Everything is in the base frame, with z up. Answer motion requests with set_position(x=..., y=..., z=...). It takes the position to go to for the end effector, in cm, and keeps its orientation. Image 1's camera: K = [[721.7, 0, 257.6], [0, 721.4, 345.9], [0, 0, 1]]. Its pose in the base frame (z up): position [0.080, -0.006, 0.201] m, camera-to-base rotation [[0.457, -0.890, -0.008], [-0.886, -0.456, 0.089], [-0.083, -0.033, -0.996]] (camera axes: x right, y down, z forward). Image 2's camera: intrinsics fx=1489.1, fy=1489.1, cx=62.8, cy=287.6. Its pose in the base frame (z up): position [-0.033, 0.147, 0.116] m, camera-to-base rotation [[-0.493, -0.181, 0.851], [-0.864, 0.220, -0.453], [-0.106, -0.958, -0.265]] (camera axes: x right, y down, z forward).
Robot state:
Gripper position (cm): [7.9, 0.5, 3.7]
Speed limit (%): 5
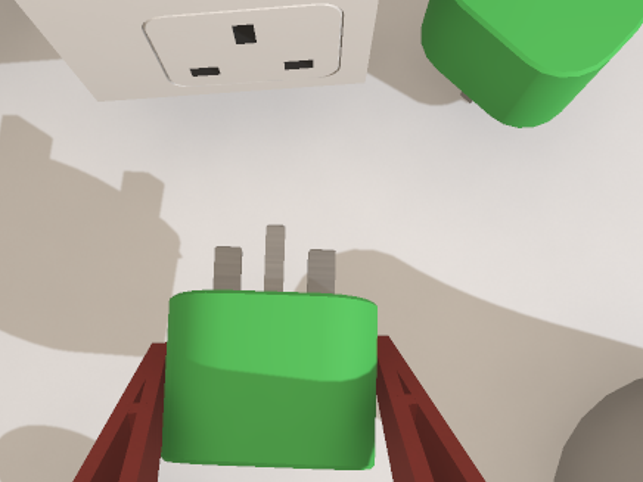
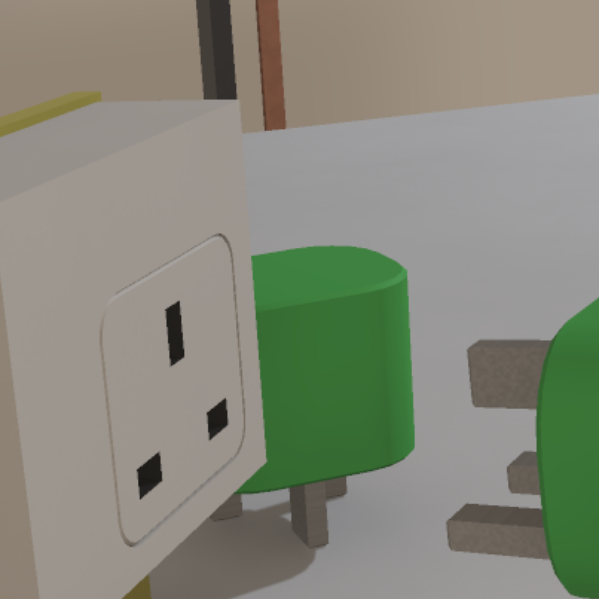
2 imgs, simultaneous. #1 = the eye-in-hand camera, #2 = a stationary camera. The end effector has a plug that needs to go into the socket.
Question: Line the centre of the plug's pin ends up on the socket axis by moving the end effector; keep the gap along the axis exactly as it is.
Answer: set_position(x=7.7, y=0.9, z=4.1)

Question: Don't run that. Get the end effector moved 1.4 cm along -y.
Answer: set_position(x=7.9, y=-0.9, z=3.7)
